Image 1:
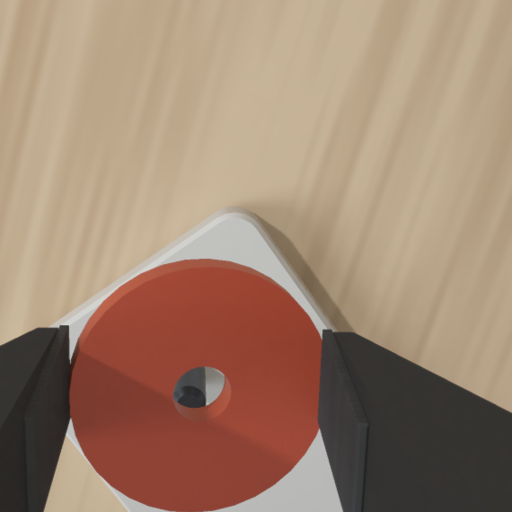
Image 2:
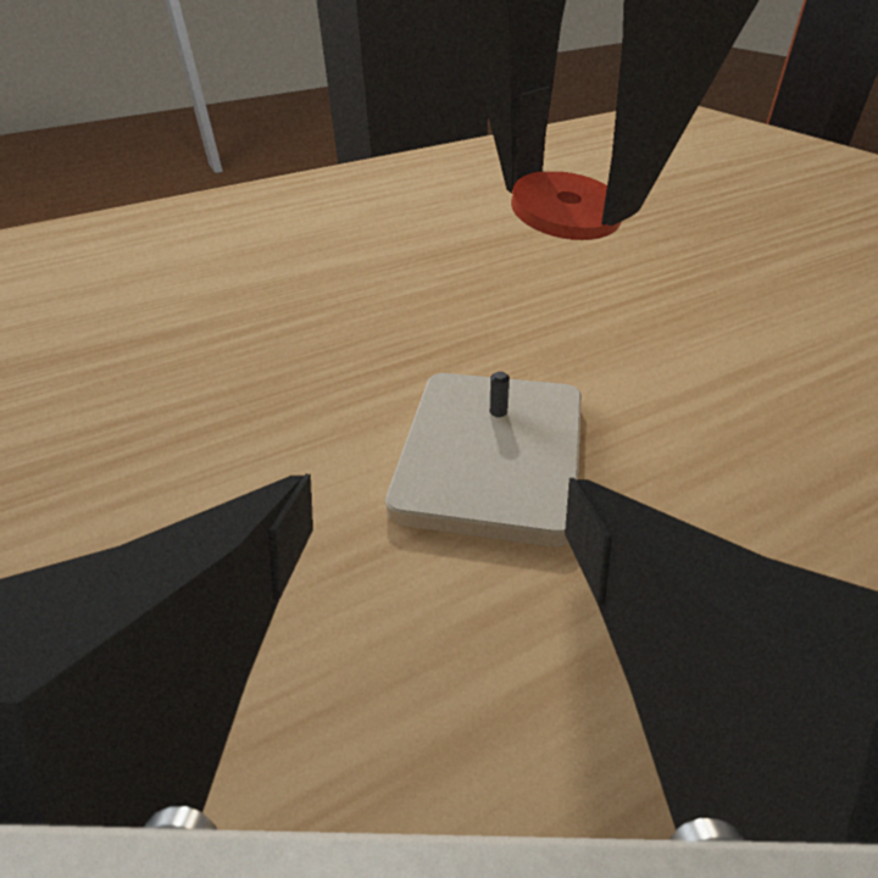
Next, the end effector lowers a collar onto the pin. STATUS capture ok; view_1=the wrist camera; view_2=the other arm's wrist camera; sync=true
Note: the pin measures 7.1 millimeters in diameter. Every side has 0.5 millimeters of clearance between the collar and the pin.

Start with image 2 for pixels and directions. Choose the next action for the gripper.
Swing the collar's back end 8° left and 6° farther from the camera, pivoting on its leading end. Shift the collar 18 mm left and 20 mm closer to the camera. Then push it straight on.
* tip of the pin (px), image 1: [188, 404]
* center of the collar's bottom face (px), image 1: [196, 381]
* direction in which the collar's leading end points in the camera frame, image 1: [-0.16, -0.27, 0.95]
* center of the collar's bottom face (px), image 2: [565, 210]
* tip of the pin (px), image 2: [500, 374]
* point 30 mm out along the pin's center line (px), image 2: [503, 300]
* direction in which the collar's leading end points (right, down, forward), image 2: [-0.08, 0.65, 0.75]
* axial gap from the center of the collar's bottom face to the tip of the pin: 52 mm
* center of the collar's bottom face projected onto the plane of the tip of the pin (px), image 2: [550, 347]
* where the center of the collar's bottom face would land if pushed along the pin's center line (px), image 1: [196, 276]
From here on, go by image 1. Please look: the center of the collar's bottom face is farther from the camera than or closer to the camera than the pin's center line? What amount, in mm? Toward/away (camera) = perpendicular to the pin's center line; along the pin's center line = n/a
27 mm closer
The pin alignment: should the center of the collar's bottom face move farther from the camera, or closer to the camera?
farther
